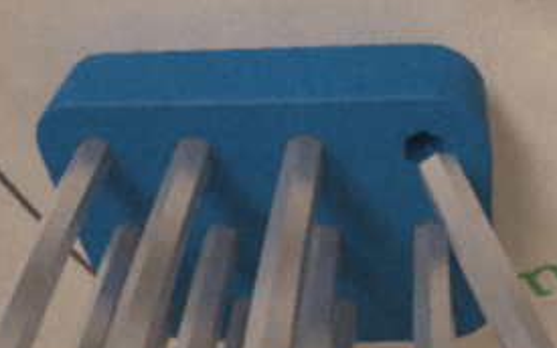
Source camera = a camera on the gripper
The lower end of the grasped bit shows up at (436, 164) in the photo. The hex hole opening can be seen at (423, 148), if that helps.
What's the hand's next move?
Swing the grasped bit's back end 20° left and 9° towards the camera, pivoting on its tip. Shift the grasped bit 2.0 mm left. Then push it straight in.
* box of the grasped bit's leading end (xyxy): [418, 151, 453, 178]
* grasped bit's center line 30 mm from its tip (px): (520, 334)
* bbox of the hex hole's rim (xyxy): [402, 131, 443, 165]
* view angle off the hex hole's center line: 39°
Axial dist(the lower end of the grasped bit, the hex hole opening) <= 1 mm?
no
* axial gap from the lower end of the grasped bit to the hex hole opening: 4.1 mm
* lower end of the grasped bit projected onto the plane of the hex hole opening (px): (436, 147)
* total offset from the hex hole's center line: 2.0 mm
